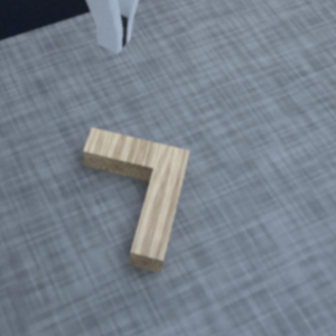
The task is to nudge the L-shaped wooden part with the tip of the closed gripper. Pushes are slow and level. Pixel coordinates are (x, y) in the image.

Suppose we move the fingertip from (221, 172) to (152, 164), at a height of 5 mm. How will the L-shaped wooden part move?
It slides, and turns counterclockwise by about 25° (seen from above).
